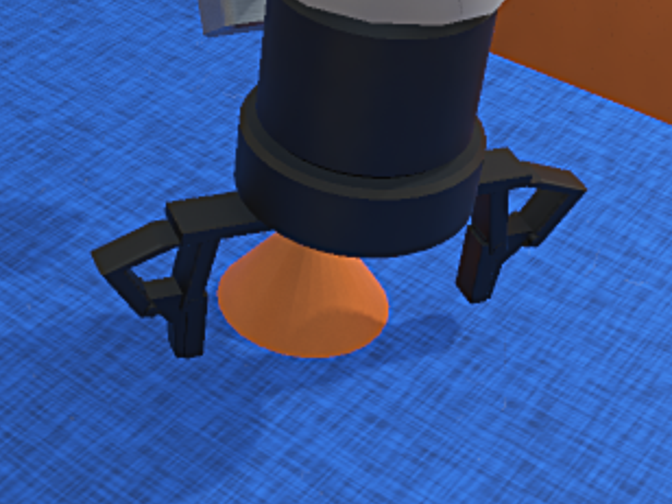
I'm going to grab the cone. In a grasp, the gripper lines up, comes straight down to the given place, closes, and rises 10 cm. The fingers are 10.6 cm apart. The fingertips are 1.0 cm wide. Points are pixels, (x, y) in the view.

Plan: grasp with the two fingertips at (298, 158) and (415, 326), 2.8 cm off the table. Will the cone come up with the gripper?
No
